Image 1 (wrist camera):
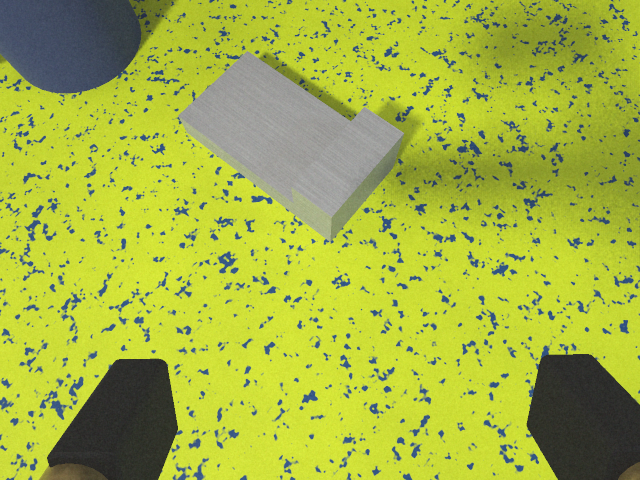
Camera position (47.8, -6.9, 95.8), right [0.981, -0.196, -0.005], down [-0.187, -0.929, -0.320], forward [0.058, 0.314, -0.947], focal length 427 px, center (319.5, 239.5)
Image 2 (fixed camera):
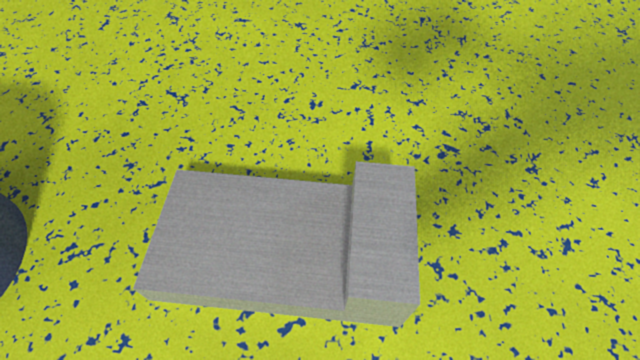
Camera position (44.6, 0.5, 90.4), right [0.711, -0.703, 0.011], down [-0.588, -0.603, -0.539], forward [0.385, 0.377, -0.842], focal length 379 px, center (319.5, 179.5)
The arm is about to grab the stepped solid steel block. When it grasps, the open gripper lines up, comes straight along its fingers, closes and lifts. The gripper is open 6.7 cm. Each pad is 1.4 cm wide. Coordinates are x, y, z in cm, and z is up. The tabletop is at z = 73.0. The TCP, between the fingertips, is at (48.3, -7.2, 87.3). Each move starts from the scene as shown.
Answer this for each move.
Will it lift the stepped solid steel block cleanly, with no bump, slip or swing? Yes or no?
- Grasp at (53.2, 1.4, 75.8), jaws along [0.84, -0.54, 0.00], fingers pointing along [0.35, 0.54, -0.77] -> No
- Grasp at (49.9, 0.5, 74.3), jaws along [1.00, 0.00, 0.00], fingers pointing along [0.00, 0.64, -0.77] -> No
